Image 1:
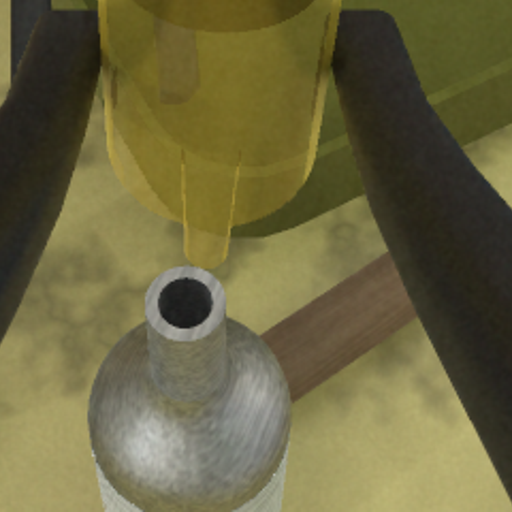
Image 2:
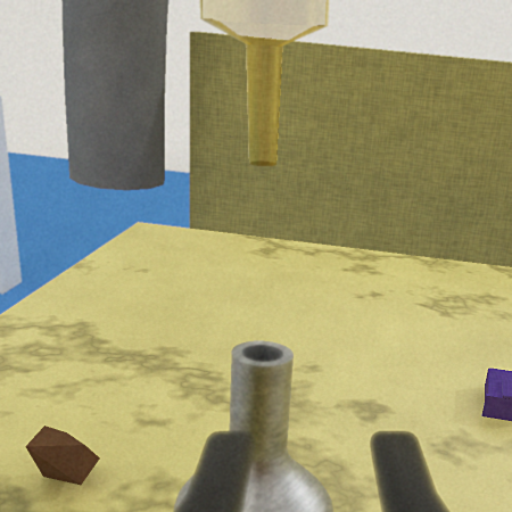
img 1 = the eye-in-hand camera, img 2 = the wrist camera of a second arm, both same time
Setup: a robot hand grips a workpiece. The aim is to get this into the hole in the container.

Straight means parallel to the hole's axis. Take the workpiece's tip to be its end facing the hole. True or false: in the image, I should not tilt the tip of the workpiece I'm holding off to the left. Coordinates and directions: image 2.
False

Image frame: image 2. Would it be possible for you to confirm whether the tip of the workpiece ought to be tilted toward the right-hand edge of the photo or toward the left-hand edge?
It ought to be tilted toward the left-hand edge.

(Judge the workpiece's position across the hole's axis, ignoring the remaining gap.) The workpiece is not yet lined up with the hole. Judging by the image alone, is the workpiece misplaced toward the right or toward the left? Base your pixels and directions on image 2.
Toward the left

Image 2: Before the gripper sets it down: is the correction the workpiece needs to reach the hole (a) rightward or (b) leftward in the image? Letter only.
a

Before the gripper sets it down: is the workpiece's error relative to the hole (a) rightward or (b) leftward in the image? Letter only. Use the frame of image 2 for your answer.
b

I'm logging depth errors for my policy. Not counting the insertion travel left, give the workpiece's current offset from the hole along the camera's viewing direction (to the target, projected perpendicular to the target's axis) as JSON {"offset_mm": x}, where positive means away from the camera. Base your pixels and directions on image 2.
{"offset_mm": 9.4}

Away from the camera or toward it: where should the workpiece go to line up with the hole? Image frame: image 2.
Toward it

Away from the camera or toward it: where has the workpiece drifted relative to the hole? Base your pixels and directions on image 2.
Away from it
